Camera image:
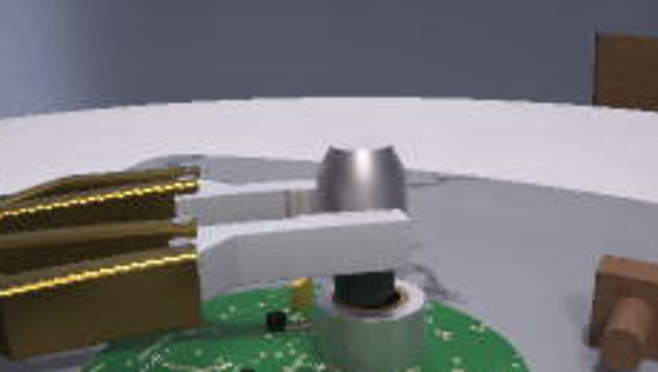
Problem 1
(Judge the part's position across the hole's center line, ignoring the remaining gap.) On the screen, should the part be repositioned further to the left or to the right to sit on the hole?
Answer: It should be repositioned further to the right.

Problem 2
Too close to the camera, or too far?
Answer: Too close.

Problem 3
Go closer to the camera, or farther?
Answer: Farther.
